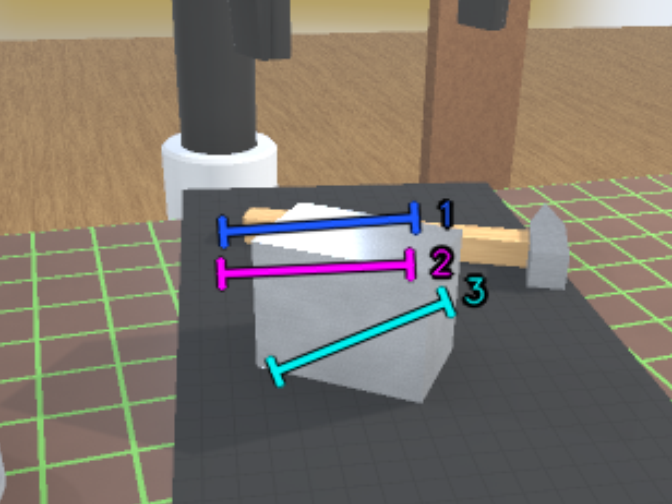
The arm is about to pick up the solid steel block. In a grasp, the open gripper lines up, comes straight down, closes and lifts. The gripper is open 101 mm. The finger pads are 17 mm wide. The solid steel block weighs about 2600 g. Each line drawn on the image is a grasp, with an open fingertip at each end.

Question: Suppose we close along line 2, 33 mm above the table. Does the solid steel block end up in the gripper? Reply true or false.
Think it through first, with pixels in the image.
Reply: Open fingertips: [221, 273] and [410, 264]
Way in: clear.
The fingers overlap it by 35 mm from their tips.
They meet a corner or a slope.
That's too steep for friction to hold.
Answer: false
